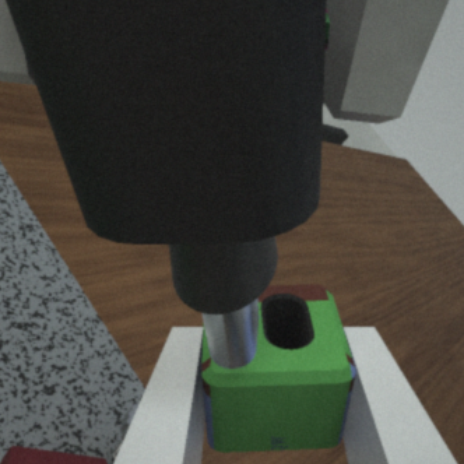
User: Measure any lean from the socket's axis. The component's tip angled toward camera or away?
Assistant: away

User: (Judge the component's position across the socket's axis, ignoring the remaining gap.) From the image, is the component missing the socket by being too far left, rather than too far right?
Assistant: Yes

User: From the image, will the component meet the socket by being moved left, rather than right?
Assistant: No

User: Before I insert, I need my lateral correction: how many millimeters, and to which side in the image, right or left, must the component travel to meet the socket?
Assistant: 7.7 mm, right

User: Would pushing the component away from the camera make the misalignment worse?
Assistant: No

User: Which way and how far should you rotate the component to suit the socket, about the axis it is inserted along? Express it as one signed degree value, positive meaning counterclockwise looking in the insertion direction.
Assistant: +7°

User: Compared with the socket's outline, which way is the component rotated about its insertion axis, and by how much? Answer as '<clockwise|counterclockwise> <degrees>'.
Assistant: clockwise 7

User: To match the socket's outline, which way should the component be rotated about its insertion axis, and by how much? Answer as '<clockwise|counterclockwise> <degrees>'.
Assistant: counterclockwise 7

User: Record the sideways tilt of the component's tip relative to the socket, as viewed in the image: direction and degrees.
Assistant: Right, 4°

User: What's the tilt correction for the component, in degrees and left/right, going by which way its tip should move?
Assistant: 4° left
